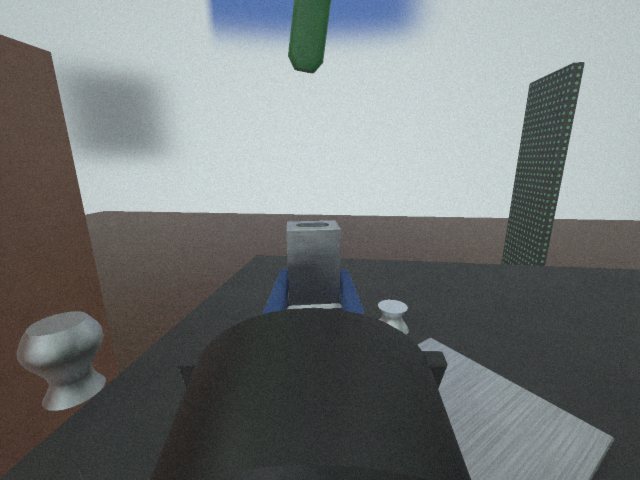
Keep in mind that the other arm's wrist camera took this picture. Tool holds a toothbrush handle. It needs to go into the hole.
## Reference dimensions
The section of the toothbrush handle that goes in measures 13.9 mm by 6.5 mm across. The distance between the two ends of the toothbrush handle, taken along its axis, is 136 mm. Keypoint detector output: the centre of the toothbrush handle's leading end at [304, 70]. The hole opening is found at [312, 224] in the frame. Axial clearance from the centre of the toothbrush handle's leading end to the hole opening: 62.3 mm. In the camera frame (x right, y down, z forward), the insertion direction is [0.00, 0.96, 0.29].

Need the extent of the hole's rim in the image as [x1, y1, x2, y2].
[295, 222, 329, 227]

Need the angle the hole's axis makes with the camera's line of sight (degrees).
76

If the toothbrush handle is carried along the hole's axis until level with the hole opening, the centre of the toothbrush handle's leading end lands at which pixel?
[307, 224]

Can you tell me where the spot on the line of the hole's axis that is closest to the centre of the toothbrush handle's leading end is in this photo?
[310, 70]

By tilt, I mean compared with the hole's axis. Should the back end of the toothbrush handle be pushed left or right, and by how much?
Left, 9°

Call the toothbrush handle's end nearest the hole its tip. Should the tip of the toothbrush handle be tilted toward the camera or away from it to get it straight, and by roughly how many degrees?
Away from the camera, 5°

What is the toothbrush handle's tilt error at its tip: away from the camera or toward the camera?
The tip is off by 5° toward the camera.
